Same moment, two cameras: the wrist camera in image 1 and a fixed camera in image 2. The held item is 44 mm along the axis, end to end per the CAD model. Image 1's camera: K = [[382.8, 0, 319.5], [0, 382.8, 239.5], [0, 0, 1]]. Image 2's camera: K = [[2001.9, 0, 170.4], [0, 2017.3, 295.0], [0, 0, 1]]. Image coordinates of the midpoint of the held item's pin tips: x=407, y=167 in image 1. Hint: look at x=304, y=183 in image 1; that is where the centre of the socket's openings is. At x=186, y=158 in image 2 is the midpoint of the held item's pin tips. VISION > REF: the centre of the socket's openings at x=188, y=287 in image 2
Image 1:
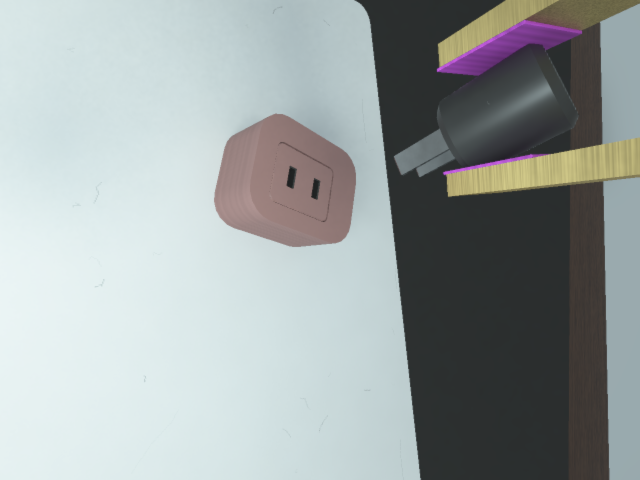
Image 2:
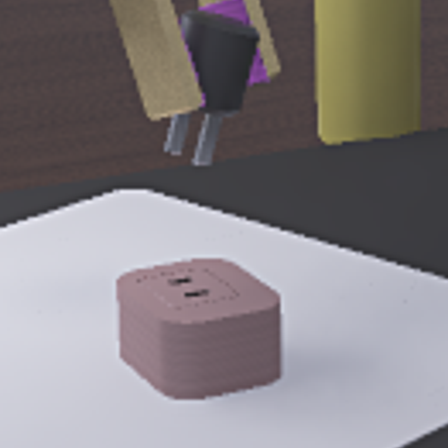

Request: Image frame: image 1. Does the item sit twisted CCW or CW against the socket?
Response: It sits twisted 21.5° CCW.
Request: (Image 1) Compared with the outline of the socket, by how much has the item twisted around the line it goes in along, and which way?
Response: Anticlockwise, 21.5°.
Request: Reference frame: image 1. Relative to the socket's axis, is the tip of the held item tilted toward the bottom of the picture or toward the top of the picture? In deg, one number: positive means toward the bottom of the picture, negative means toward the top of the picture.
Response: 14.7
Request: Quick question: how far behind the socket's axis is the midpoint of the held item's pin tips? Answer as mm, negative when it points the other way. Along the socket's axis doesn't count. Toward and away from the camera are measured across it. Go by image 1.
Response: 3.4
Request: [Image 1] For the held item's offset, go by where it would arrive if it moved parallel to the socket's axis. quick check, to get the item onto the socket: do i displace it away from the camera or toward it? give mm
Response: toward the camera, 3.4 mm
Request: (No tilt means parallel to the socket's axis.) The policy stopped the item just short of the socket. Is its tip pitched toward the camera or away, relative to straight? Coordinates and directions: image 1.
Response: Its tip is pitched toward the camera.
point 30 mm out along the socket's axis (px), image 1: x=362, y=166
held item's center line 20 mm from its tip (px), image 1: x=467, y=133
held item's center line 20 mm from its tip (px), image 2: x=203, y=96
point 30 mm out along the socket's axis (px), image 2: x=186, y=197
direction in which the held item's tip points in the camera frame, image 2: [-0.25, 0.94, 0.24]
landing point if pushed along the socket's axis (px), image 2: x=190, y=293
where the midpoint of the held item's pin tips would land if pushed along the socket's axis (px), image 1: x=312, y=191
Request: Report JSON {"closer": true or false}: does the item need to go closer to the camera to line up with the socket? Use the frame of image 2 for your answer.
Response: {"closer": false}
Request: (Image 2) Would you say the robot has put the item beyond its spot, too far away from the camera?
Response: No
